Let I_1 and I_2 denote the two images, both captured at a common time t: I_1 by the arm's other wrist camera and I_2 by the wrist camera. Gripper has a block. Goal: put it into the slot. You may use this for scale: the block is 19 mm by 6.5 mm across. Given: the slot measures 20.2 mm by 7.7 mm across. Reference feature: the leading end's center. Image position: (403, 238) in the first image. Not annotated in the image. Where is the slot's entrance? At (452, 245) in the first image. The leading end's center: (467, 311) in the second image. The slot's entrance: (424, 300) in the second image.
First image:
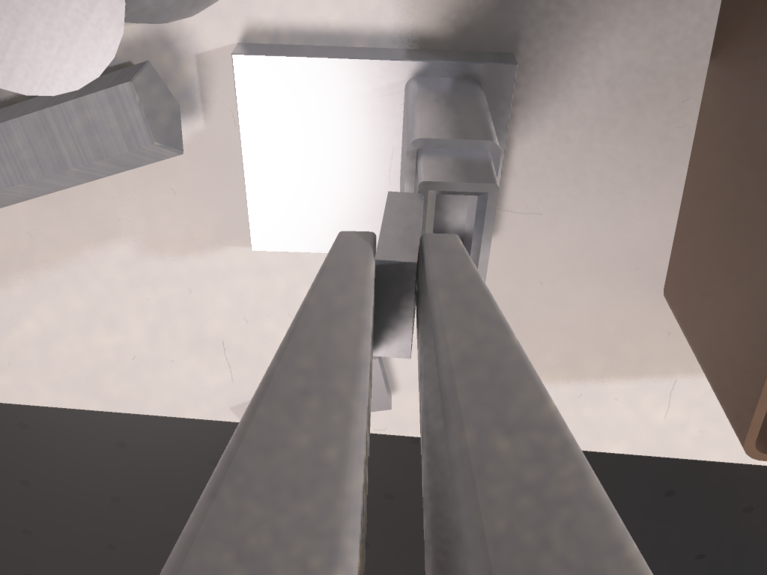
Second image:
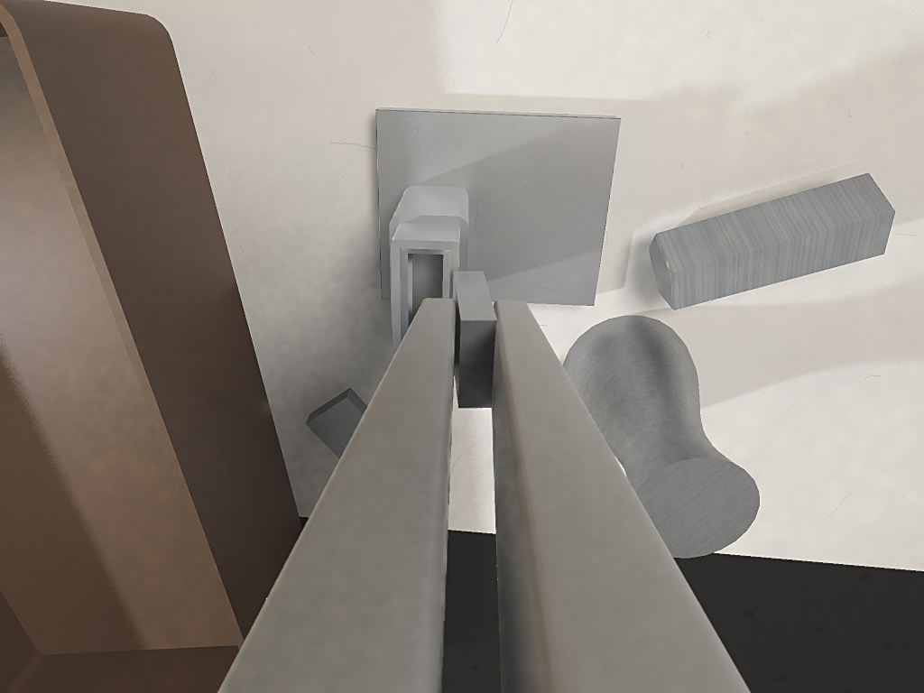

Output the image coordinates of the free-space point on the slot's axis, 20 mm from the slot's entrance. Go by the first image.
(460, 311)
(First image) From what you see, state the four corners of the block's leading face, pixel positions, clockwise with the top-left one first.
(388, 191), (424, 193), (418, 281), (385, 279)
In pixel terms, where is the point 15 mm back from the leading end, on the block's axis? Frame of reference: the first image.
(397, 281)
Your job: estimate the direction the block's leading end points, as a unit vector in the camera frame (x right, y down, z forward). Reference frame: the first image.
[0.09, -0.56, 0.83]
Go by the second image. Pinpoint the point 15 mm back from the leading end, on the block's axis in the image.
(472, 343)
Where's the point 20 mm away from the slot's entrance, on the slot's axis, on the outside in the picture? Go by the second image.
(417, 339)
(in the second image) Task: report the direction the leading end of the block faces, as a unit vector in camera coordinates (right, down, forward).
[-0.07, -0.48, 0.87]
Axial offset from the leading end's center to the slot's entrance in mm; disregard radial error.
0.8 mm
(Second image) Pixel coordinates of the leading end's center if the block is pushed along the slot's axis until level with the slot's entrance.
(467, 309)
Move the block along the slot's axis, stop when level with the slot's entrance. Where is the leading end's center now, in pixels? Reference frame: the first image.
(403, 235)
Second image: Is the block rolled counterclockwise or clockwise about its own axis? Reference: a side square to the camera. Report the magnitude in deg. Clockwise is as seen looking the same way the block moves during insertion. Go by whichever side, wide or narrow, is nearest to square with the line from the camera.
11° clockwise
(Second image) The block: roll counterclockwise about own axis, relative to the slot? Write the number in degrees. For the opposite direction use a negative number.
0
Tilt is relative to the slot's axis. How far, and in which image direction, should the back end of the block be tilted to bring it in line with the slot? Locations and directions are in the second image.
5° to the left
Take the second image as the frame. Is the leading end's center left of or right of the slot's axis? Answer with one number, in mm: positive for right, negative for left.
9.5
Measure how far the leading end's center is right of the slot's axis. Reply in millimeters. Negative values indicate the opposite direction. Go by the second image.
9.5
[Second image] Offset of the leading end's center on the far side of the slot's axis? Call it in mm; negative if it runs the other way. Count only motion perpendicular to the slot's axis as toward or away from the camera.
1.3
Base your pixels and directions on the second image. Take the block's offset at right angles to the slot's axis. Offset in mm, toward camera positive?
-1.3 mm
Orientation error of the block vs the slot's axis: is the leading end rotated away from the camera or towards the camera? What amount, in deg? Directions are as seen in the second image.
2° towards
